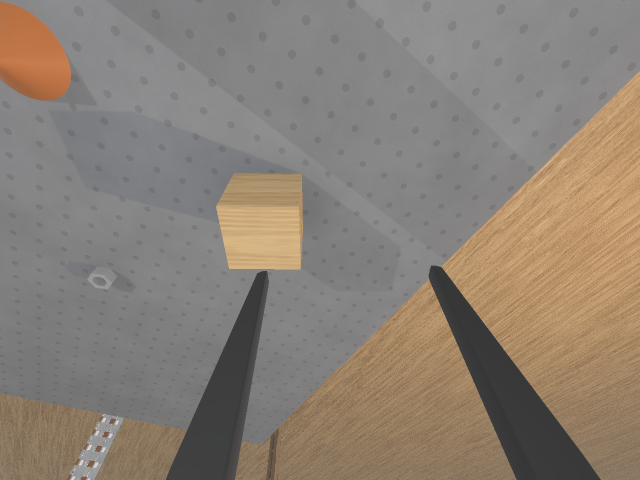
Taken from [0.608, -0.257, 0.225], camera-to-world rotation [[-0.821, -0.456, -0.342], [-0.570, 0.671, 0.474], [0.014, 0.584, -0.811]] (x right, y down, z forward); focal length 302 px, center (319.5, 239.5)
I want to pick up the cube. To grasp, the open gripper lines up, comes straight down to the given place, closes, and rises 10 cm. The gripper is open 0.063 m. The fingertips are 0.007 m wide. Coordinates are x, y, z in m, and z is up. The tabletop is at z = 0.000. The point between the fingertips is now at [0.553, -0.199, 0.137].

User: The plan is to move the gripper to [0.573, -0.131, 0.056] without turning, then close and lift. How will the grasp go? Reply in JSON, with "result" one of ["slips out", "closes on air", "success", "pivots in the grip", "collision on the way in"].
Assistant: {"result": "closes on air"}

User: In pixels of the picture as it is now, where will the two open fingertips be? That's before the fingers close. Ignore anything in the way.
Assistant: [208, 244] and [299, 241]
